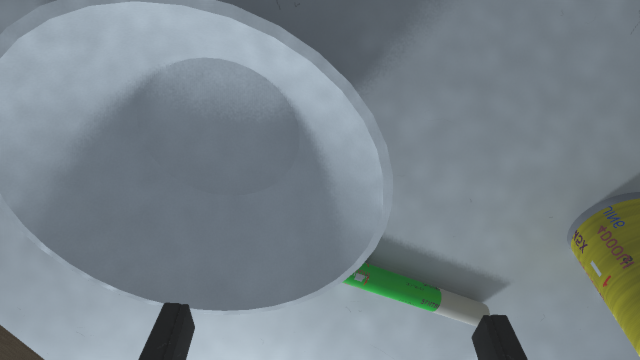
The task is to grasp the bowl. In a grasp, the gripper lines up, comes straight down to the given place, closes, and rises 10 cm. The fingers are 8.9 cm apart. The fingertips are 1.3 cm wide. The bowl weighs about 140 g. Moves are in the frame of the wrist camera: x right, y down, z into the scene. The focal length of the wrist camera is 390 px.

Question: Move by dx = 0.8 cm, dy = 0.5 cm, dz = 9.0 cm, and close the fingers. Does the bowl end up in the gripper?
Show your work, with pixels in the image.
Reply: Open fingertips: [262, 266] and [425, 272]
Their height above the table: 2.5 cm
Way in: a finger hits the bowl at [252, 312].
Answer: No.
